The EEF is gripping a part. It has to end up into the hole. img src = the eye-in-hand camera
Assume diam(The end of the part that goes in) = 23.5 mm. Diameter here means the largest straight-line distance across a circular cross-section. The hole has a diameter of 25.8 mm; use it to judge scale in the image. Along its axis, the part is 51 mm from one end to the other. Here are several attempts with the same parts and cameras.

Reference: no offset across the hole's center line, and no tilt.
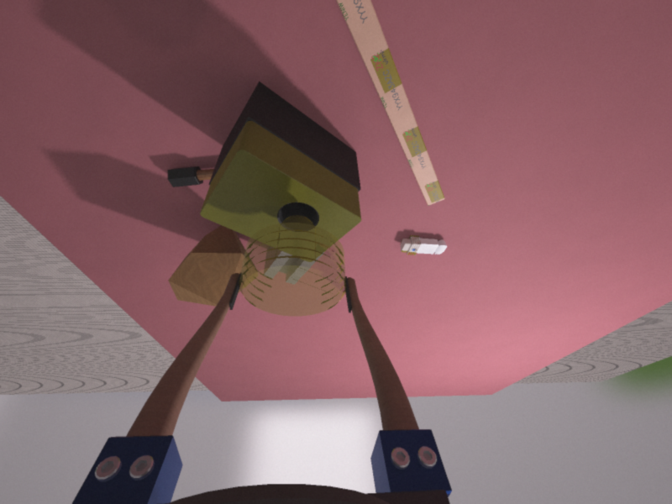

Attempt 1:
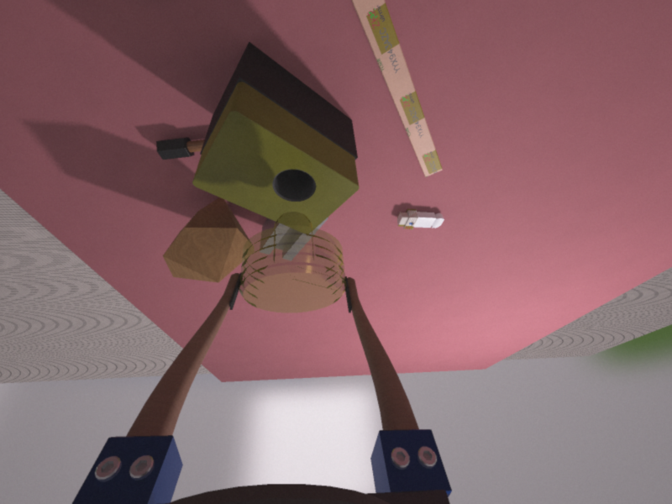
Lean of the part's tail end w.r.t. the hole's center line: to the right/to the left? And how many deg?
2 degrees right
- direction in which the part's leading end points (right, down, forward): [-0.09, -0.85, 0.52]

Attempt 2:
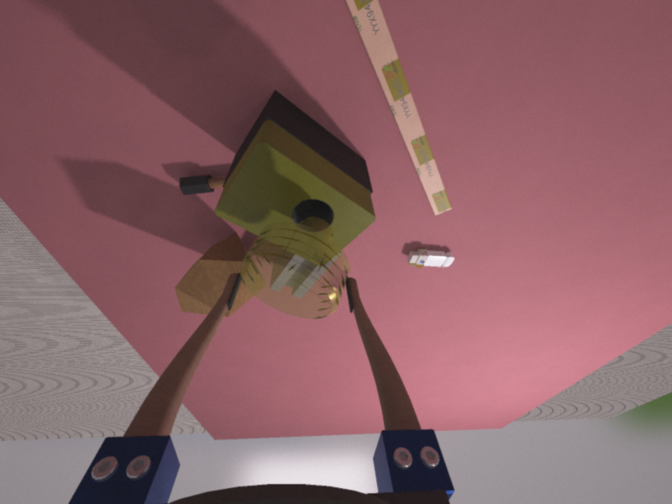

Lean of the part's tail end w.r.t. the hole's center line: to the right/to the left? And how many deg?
20 degrees left
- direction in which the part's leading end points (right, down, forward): [0.30, -0.75, 0.59]

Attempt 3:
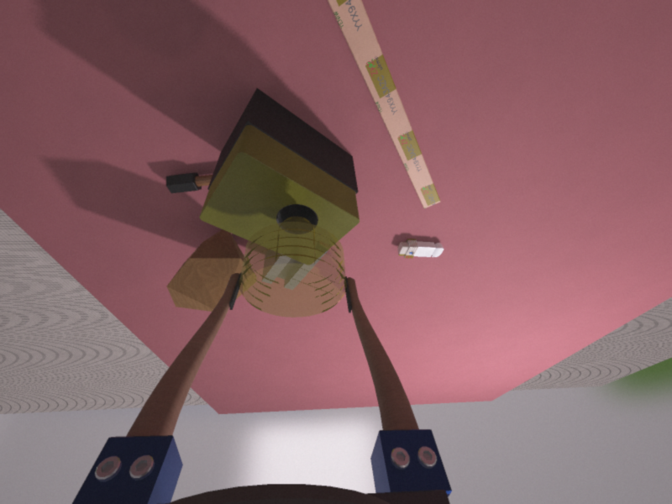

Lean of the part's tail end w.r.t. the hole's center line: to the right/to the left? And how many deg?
0 degrees
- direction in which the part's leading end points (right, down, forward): [-0.05, -0.76, 0.64]

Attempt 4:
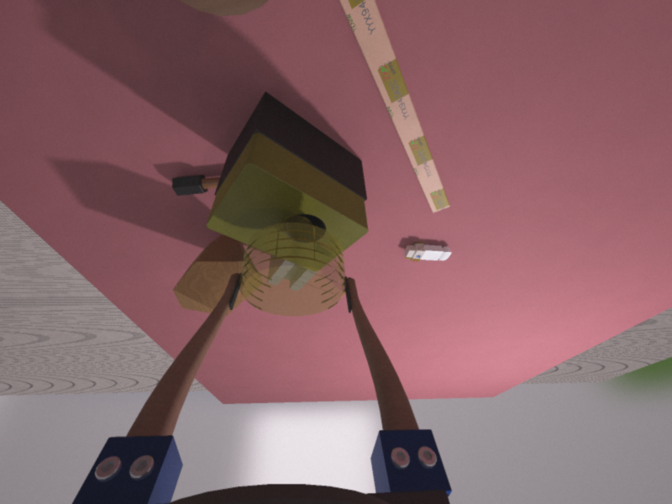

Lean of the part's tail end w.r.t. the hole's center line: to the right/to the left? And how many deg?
1 degree right
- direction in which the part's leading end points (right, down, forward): [-0.06, -0.79, 0.61]

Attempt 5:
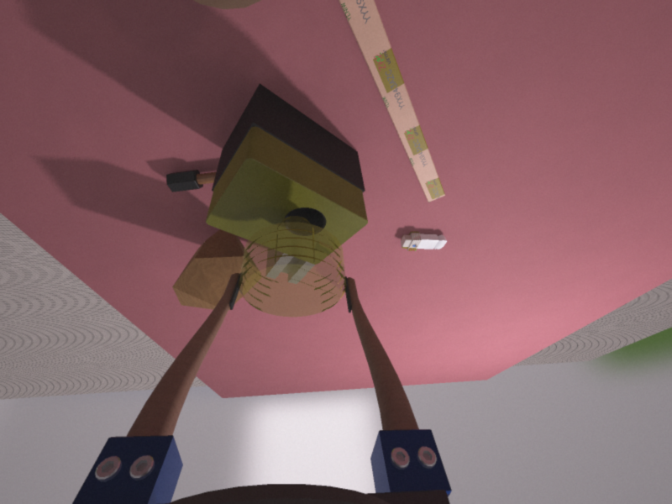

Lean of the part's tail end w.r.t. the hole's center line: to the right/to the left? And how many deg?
1 degree left
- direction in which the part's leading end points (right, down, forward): [-0.07, -0.77, 0.63]

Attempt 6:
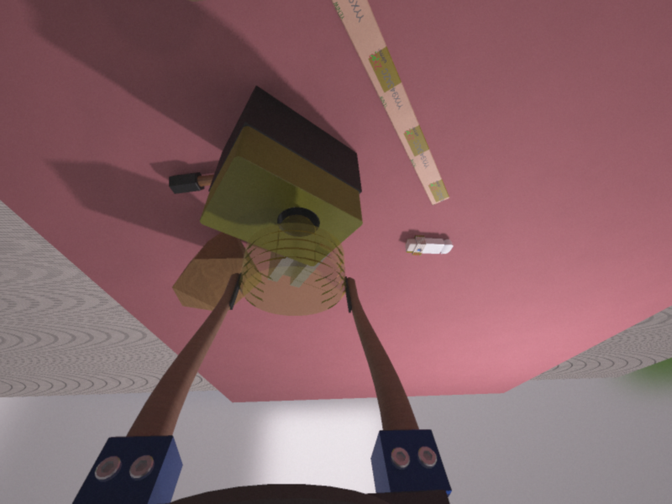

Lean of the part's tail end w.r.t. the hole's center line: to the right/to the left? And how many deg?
0 degrees
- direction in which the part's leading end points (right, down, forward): [-0.04, -0.79, 0.61]

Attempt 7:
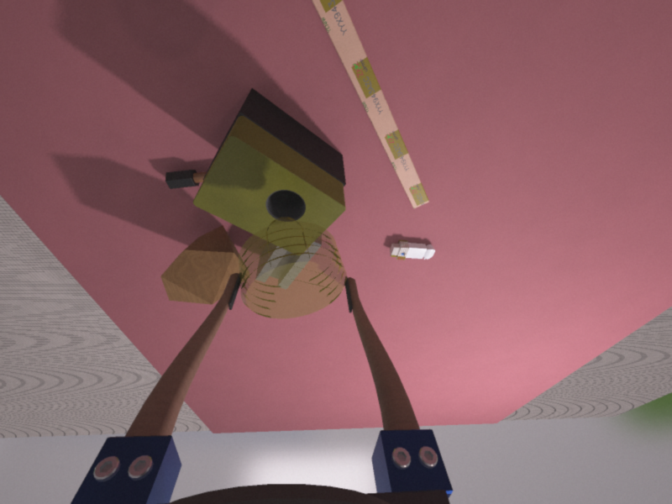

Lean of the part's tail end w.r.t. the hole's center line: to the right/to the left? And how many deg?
13 degrees right
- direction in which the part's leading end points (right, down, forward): [-0.26, -0.75, 0.62]
